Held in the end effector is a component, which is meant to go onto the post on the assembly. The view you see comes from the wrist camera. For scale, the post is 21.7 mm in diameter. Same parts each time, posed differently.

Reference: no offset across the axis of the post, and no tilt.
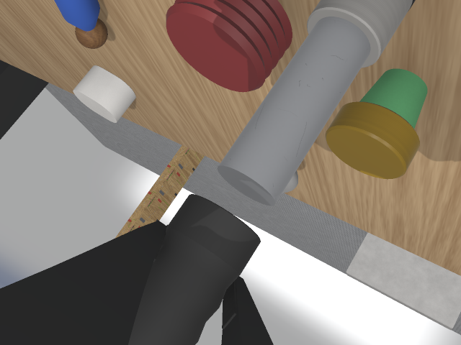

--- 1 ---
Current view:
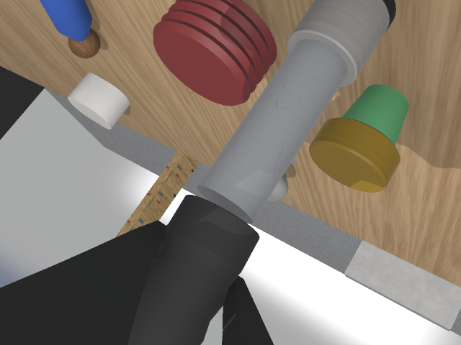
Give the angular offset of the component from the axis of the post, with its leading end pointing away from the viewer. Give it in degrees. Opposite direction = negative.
0.0
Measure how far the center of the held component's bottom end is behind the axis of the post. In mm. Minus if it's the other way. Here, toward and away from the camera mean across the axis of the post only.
-6.2
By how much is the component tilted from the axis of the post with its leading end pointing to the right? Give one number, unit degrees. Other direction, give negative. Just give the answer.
-3.5
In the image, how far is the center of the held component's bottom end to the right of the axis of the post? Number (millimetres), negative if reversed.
1.5
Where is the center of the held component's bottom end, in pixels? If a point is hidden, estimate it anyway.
(222,216)
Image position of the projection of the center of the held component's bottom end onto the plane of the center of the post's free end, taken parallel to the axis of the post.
(230,204)
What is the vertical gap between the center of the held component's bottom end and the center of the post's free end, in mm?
4.7

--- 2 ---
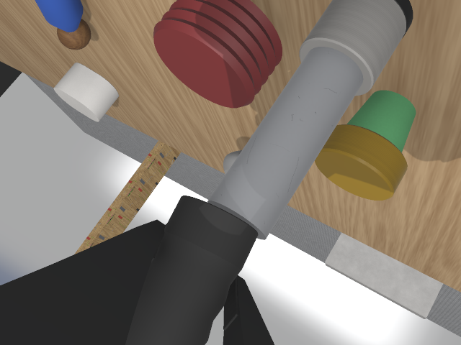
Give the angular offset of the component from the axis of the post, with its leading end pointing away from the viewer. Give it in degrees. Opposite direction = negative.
-1.7
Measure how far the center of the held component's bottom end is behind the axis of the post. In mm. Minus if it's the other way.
-1.4
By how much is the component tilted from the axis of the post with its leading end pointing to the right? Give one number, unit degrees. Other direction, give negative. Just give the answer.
-7.0
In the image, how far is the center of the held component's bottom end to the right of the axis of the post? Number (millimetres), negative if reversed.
-5.2
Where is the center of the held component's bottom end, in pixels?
(219,215)
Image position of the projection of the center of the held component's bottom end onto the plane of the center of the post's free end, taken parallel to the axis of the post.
(222,210)
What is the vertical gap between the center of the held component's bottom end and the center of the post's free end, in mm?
1.8

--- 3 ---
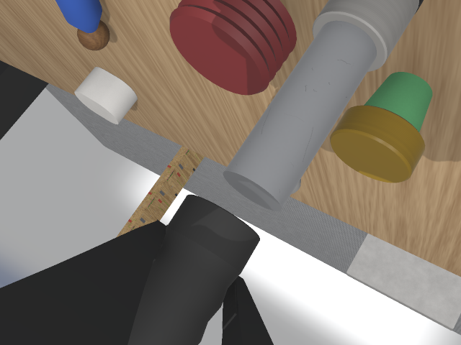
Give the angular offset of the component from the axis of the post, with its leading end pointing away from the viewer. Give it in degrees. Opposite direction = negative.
-0.3
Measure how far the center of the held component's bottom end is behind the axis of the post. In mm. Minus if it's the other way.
0.7
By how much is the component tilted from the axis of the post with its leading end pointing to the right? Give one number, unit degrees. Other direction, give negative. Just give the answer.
-1.9
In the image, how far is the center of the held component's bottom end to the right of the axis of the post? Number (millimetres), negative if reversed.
-3.0
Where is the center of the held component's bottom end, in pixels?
(223,217)
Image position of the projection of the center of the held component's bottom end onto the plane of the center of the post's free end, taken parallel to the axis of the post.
(243,186)
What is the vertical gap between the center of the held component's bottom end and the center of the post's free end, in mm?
11.8

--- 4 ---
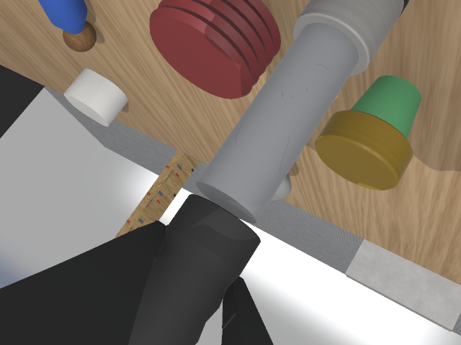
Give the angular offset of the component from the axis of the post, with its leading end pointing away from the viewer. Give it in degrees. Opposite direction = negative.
0.0
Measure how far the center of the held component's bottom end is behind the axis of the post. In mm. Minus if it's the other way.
6.0
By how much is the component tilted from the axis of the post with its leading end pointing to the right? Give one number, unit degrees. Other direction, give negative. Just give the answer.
0.0
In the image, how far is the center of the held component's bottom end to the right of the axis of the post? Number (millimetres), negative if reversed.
2.3
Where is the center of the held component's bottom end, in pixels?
(224,218)
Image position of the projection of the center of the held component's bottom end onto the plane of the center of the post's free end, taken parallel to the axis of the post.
(229,210)
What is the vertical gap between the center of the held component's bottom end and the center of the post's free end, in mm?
3.0

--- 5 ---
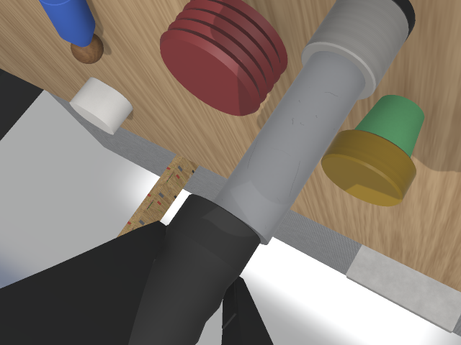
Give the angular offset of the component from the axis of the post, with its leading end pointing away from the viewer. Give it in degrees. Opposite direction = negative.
0.0
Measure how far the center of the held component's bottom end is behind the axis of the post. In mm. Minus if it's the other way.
-0.8
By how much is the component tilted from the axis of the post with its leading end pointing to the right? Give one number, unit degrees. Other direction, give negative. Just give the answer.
0.0
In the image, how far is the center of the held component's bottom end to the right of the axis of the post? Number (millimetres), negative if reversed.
-4.8
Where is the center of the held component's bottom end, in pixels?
(224,218)
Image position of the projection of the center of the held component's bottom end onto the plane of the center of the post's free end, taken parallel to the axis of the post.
(225,216)
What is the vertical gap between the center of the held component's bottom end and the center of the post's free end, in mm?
0.6
